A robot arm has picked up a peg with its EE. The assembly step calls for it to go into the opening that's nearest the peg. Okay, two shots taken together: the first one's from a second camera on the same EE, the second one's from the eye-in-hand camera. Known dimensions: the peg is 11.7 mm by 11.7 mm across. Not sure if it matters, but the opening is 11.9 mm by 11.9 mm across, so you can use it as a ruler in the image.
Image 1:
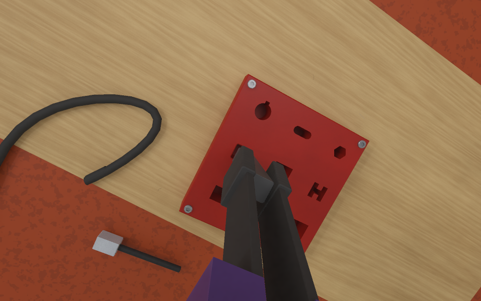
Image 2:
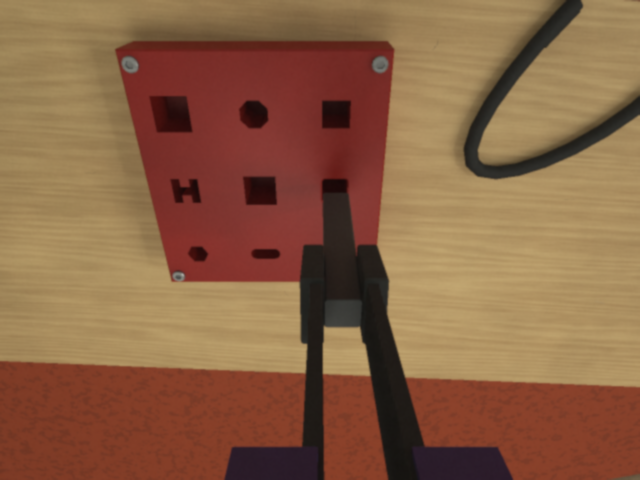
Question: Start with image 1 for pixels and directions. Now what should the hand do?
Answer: It's lined up and straight, so push it straight in.
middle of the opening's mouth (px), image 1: (240, 154)
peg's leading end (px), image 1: (242, 157)
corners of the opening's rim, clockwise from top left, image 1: (237, 143), (251, 150), (244, 164), (230, 157)
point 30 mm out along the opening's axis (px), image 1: (245, 162)
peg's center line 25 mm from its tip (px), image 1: (246, 165)
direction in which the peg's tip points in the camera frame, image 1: [-0.10, -0.18, 0.98]
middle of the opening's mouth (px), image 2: (334, 191)
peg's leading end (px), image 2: (335, 204)
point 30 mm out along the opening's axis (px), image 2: (336, 223)
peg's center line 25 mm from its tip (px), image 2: (337, 234)
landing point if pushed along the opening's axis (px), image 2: (334, 191)
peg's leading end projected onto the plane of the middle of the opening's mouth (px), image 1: (240, 154)
